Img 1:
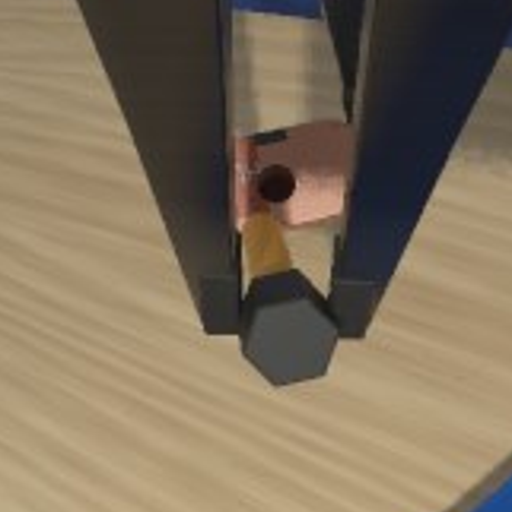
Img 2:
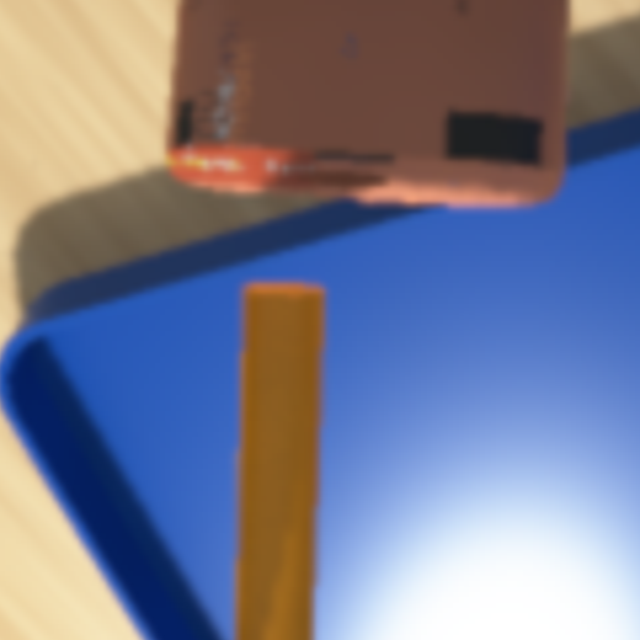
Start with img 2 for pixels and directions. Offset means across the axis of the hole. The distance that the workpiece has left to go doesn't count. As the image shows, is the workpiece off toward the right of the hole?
No
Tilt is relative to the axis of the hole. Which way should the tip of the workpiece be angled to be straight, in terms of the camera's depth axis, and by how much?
Away from the camera, 16°
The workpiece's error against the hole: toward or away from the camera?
Away
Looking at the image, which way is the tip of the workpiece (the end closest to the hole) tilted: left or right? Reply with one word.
left
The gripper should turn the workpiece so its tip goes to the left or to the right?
So the tip goes to the right.
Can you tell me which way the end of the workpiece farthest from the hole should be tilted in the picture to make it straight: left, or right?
Left
